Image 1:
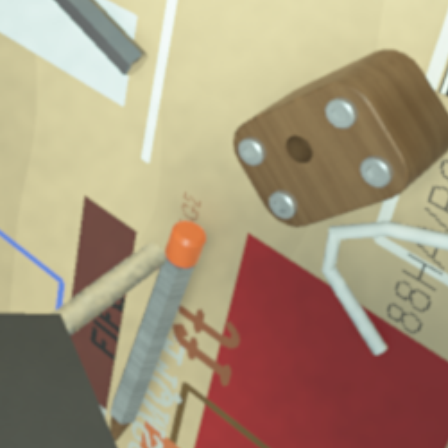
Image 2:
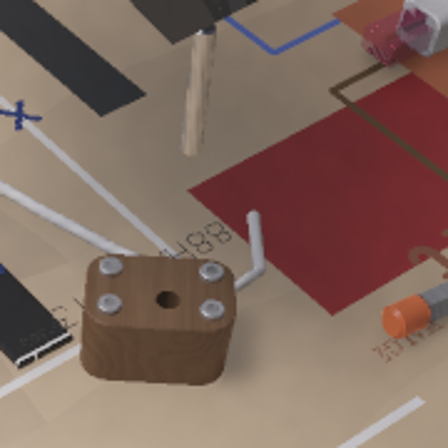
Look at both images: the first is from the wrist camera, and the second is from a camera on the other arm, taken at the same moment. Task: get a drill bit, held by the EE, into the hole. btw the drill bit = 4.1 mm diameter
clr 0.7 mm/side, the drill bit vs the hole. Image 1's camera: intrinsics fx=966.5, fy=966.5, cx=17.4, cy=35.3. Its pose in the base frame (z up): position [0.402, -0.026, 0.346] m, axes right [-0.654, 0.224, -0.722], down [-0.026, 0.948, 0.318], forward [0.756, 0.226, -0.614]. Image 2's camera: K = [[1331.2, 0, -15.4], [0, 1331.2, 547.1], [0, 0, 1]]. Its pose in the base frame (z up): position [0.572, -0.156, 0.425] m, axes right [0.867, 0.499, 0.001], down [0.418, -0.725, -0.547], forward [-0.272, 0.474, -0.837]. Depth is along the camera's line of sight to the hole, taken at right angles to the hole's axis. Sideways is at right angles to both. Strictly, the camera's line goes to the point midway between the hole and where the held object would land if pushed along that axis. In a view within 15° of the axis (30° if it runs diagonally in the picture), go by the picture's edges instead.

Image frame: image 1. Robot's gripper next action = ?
It's lined up and straight, so push it straight in.
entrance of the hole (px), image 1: (299, 149)
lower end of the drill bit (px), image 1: (156, 253)
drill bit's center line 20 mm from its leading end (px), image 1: (72, 316)
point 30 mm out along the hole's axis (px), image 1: (200, 220)
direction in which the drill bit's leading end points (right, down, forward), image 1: [0.70, -0.31, 0.64]
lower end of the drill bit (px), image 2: (190, 150)
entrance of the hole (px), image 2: (168, 300)
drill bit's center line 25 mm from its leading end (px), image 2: (204, 40)
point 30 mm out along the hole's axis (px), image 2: (185, 197)
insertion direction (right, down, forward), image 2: [0.00, 0.55, 0.84]
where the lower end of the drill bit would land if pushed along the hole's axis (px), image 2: (166, 299)
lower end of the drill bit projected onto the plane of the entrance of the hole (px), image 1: (300, 149)
